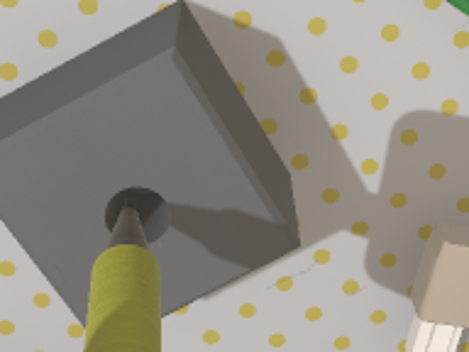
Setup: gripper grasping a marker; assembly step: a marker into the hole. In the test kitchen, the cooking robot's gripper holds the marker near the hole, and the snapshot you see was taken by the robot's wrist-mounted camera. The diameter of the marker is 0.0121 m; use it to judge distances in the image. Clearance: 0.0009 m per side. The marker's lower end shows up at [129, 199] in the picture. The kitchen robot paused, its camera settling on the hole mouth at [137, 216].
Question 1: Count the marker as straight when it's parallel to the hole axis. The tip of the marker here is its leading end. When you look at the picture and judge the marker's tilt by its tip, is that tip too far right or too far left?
The tip is too far left.

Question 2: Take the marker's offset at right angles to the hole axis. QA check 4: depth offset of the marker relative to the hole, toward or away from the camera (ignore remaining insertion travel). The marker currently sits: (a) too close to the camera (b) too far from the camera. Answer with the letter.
a

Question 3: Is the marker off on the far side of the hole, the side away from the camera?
No

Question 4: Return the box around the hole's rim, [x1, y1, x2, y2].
[104, 187, 170, 244]

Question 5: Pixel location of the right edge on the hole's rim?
[170, 221]

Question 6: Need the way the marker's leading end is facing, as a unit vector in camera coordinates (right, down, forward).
[-0.16, -0.35, 0.92]

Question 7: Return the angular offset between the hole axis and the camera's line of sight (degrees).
29

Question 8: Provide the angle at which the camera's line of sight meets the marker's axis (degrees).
28

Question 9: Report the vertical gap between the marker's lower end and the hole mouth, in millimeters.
0.2

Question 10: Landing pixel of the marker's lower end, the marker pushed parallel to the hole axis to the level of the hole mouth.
[129, 199]

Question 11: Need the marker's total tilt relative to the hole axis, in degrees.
4
